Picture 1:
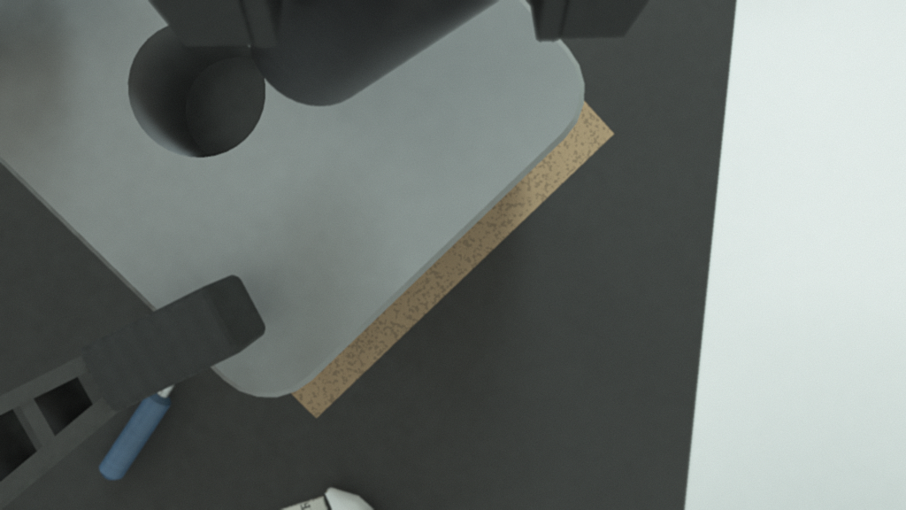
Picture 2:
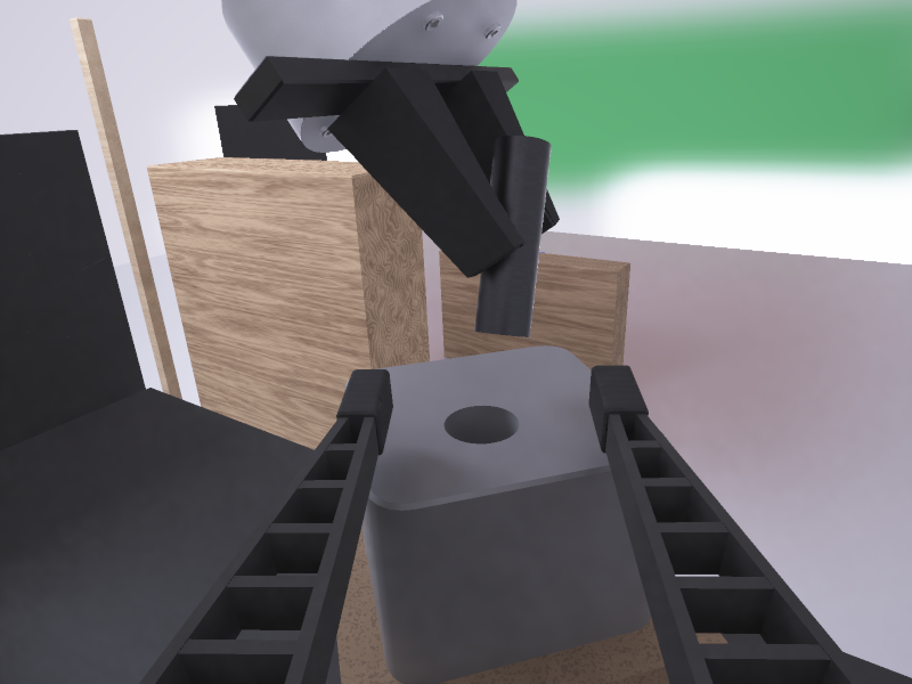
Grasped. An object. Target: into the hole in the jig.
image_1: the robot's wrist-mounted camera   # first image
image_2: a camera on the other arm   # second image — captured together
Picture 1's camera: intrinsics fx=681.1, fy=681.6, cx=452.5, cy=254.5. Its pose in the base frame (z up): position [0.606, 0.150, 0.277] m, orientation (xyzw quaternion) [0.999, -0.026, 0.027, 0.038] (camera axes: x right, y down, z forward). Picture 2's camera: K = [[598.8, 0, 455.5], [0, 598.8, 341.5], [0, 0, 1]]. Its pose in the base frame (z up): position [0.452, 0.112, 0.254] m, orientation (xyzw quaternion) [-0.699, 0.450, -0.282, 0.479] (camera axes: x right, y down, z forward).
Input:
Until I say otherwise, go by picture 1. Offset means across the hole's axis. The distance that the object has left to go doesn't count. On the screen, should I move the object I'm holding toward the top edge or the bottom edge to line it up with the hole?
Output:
bottom
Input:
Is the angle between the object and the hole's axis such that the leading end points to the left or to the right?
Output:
left
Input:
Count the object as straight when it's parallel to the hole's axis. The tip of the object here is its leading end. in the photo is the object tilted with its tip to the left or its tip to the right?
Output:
left
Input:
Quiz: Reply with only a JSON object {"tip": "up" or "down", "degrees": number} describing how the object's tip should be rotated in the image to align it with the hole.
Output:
{"tip": "up", "degrees": 2}
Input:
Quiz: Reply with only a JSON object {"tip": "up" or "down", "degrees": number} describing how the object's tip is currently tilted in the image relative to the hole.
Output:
{"tip": "down", "degrees": 2}
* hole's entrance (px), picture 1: [197, 89]
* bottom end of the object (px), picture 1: [314, 41]
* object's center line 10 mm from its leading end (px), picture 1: [335, 17]
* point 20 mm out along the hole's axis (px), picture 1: [142, 60]
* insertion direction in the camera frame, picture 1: [-0.06, -0.08, 1.00]
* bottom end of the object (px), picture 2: [501, 334]
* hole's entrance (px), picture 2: [481, 423]
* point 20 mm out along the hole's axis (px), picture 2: [479, 353]
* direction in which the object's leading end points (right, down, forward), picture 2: [-0.11, 0.99, 0.06]
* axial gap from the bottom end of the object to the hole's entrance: 17.5 mm
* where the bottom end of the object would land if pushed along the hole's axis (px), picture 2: [502, 390]
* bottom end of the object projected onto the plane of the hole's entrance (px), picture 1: [332, 69]
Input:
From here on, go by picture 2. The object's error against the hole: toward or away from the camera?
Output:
Away
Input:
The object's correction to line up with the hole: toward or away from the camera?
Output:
Toward
